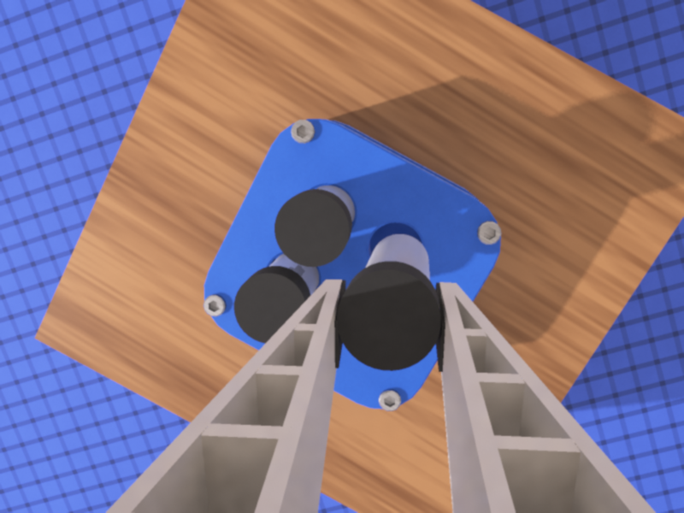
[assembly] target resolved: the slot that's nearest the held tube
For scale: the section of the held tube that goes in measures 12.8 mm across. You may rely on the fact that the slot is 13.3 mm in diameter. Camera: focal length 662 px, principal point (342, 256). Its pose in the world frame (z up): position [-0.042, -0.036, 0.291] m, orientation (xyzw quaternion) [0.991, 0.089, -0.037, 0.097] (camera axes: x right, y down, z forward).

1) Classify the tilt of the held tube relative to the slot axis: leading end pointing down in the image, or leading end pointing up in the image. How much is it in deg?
down, 1°
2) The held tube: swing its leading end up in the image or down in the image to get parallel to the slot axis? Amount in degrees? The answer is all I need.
up, 1°
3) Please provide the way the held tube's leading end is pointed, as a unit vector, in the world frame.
[0.03, -0.02, -1.00]
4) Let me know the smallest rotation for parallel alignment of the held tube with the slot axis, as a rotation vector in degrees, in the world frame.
[1, 2, 0]
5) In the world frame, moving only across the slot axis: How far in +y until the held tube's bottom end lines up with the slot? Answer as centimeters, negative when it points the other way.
-0.01
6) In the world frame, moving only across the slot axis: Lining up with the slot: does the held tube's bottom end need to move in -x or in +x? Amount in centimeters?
-x, 0.12 cm
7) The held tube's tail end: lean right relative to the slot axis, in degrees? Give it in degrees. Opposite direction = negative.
-2
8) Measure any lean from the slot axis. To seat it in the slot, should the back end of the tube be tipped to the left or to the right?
right
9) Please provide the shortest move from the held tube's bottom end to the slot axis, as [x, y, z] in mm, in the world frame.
[-1.2, -0.1, 0.0]
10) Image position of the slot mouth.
(395, 249)
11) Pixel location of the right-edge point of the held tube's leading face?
(425, 262)
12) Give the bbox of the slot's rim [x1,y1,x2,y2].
[368, 223, 422, 275]
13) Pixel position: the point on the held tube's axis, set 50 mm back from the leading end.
(388, 318)
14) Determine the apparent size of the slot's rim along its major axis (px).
54 px
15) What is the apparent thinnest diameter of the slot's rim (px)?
53 px
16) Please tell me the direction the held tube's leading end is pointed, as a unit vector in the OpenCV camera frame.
[0.12, -0.16, 0.98]
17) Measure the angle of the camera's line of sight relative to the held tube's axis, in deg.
10°
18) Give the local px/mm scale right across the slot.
4.1
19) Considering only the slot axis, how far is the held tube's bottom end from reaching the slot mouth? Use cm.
Can't tell exactly when looking along the axis: roughly 1.00 to 2.70 cm. A side view would settle it.
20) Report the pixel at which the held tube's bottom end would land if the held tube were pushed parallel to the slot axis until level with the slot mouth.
(400, 250)
